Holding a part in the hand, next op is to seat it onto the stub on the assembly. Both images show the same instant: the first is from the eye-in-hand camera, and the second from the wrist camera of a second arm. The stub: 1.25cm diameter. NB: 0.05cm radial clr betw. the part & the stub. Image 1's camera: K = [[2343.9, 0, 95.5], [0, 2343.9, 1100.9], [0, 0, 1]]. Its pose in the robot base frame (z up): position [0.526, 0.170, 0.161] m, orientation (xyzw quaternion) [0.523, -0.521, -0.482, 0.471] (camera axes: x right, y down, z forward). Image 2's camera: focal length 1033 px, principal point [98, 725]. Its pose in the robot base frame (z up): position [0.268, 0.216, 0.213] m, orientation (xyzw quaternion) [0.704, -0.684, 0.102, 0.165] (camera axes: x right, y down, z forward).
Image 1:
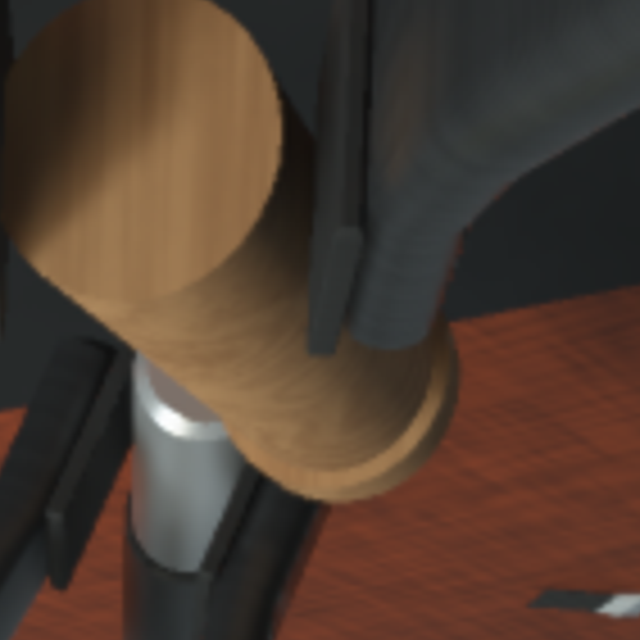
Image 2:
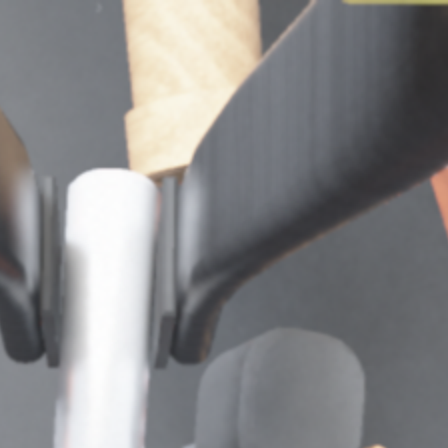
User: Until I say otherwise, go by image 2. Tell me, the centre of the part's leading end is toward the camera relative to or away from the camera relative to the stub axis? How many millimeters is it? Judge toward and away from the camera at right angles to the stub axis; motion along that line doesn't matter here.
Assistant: away, 2.3 mm

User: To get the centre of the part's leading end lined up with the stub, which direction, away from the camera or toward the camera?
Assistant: toward

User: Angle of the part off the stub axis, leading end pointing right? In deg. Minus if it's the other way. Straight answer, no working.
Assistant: 11

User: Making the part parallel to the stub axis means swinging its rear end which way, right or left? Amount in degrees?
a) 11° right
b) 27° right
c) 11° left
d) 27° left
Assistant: a

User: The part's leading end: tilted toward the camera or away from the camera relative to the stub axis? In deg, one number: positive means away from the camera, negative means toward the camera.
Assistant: 14
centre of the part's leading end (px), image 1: [345, 384]
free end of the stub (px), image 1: [205, 365]
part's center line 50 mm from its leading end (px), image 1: [216, 239]
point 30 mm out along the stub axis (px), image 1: [220, 225]
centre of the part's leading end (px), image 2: [204, 173]
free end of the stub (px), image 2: [115, 185]
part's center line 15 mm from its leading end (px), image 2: [194, 45]
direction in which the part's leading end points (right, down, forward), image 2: [0.13, 0.93, 0.35]
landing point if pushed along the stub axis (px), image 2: [202, 196]
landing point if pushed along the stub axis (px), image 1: [341, 395]

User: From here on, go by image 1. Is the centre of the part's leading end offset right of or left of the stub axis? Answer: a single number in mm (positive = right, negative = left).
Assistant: 12.1

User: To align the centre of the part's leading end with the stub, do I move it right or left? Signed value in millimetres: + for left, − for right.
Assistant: 12.1
